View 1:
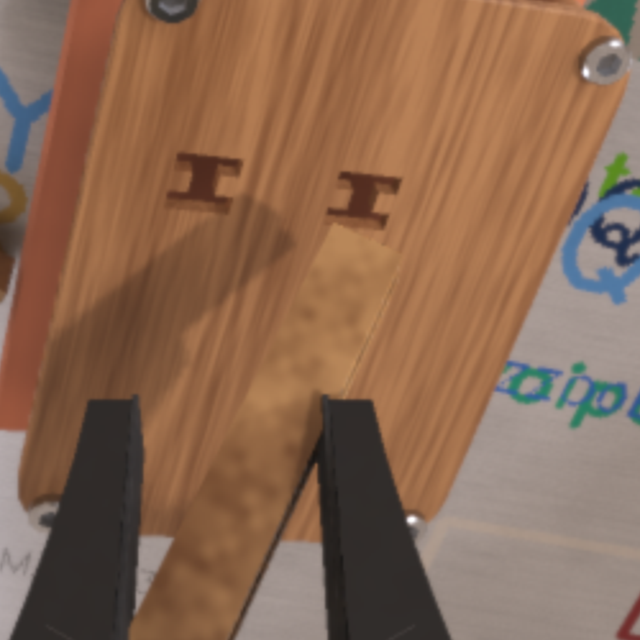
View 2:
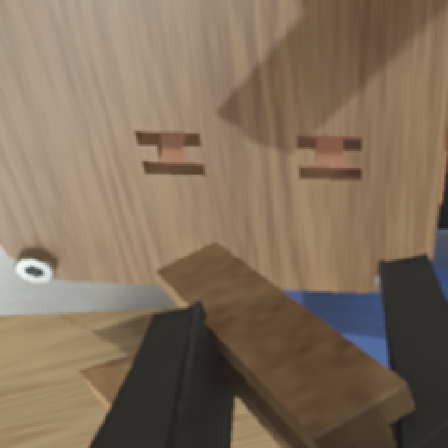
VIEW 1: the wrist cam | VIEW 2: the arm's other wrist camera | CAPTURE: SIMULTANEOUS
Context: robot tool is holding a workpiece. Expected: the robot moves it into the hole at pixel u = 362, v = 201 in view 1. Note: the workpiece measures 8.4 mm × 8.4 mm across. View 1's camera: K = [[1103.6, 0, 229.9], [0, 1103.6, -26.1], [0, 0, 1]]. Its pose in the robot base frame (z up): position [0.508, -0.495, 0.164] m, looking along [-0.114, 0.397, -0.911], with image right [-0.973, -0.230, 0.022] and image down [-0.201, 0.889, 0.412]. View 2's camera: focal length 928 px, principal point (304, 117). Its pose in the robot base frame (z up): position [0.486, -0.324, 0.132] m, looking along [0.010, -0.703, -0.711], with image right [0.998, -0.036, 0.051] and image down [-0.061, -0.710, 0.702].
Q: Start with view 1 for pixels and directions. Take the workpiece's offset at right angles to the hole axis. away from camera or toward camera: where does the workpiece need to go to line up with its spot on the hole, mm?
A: away from camera, 8 mm
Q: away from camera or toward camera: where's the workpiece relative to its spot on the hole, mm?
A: toward camera, 8 mm
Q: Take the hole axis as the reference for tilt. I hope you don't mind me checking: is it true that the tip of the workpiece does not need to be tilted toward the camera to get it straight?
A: Yes
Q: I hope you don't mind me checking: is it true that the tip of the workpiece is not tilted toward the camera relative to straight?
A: No
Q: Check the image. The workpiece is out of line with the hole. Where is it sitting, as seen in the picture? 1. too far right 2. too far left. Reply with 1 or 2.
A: 2
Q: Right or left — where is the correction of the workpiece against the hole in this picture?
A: Right
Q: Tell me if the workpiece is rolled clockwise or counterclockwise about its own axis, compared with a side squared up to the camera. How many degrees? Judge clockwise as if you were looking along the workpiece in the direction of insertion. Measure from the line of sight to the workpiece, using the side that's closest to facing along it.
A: counterclockwise, 7°
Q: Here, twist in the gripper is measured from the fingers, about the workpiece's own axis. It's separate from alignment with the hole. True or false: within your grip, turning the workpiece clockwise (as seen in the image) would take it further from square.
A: False
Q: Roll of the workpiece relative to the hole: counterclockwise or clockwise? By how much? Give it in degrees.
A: counterclockwise, 12°
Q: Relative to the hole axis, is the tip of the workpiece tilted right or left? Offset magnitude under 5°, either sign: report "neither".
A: right
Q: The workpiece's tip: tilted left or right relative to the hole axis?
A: right
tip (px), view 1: (367, 251)
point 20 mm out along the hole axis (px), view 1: (405, 309)
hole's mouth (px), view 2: (171, 153)
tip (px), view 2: (197, 284)
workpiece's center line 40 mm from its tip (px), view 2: (326, 406)
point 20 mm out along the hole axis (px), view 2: (142, 275)
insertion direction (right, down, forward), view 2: [0.07, -0.70, 0.71]
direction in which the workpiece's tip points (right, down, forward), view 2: [-0.38, -0.10, 0.92]
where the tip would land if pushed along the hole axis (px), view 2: (216, 181)
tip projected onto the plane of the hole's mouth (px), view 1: (333, 162)
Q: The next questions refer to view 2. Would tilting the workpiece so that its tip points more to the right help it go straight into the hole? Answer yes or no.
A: yes
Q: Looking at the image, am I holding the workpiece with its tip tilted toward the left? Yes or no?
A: Yes
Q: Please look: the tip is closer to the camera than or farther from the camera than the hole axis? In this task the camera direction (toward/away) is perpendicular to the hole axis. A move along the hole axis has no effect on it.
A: farther
